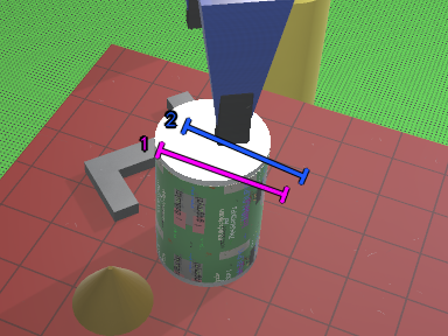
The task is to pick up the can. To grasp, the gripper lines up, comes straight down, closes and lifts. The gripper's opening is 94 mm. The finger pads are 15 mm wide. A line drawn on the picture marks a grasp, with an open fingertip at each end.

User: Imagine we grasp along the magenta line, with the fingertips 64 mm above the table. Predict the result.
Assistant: It's held firmly, and lifts cleanly.
